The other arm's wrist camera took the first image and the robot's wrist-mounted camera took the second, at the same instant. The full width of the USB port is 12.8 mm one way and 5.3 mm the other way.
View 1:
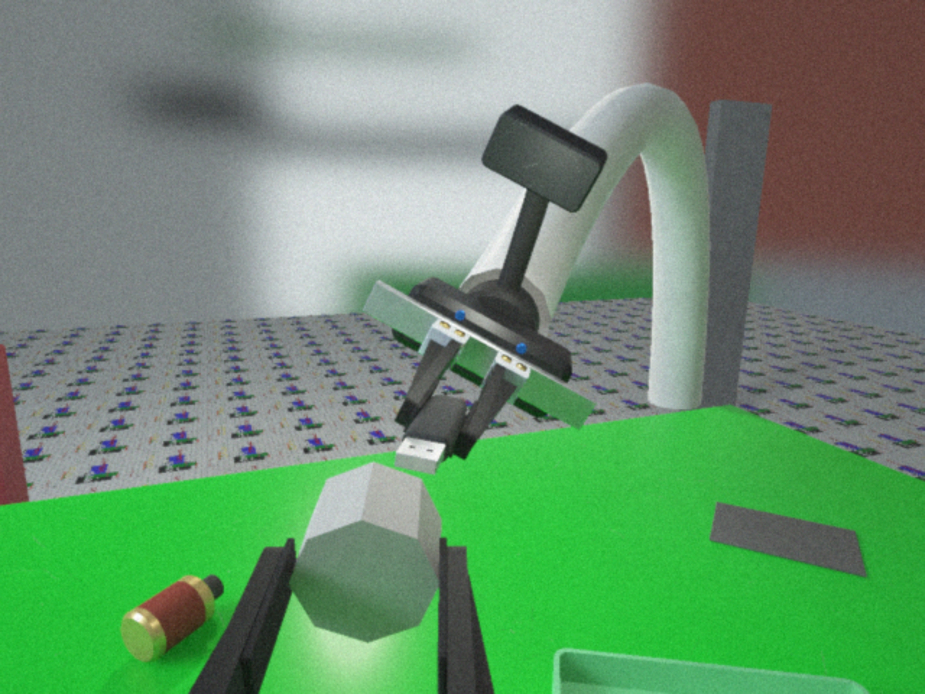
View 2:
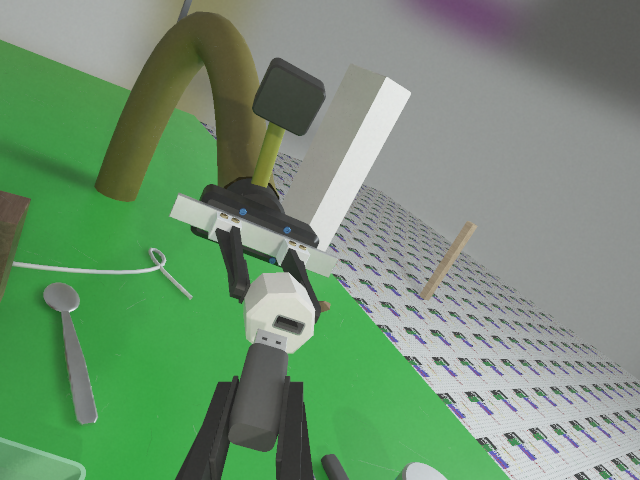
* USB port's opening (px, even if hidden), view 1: (365, 509)
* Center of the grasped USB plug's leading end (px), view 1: (415, 464)
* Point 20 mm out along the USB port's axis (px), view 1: (374, 467)
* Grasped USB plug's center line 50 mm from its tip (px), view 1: (448, 406)
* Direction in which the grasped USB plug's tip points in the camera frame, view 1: [-0.17, 0.22, -0.96]
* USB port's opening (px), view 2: (289, 325)
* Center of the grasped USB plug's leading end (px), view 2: (271, 337)
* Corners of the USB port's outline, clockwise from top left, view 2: (278, 315), (304, 324), (299, 334), (273, 325)
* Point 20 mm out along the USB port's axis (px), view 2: (296, 350)
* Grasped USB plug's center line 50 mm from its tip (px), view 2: (252, 437)
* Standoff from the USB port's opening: 1.93 cm
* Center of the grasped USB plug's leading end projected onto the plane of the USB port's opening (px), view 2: (266, 313)
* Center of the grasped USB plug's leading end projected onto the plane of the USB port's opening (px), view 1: (411, 504)
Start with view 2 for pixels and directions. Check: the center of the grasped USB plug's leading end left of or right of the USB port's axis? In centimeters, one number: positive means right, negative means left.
-0.83
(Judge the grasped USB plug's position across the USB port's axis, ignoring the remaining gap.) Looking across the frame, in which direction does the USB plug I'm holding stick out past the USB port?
To the left.
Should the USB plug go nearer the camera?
No
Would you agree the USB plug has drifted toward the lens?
Yes
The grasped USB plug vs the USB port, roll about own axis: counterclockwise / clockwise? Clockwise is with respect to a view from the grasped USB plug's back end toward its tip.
Counterclockwise
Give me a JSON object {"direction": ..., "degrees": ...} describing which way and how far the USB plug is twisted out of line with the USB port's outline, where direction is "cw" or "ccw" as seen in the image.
{"direction": "ccw", "degrees": 7.2}
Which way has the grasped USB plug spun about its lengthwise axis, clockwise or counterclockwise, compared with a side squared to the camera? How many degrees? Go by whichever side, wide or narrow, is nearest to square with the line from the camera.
Clockwise, 8.1°
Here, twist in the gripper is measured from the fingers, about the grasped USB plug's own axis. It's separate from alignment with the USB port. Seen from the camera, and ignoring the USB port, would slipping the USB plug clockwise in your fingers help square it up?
No
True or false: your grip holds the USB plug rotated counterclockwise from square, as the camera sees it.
False
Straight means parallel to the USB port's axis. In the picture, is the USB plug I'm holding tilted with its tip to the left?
No
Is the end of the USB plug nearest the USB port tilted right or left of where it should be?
right
